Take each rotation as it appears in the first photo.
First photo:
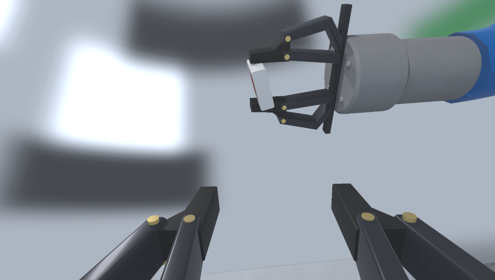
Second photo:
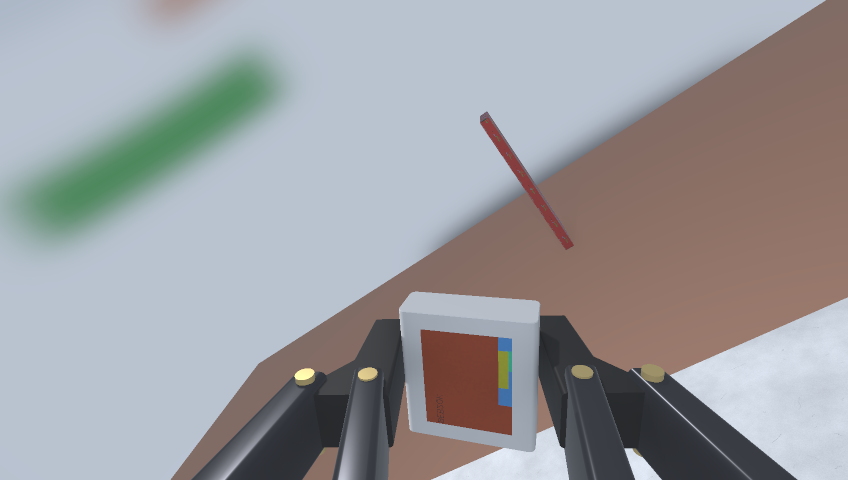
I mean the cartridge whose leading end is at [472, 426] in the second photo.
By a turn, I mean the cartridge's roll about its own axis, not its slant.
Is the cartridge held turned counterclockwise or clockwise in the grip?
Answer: counterclockwise
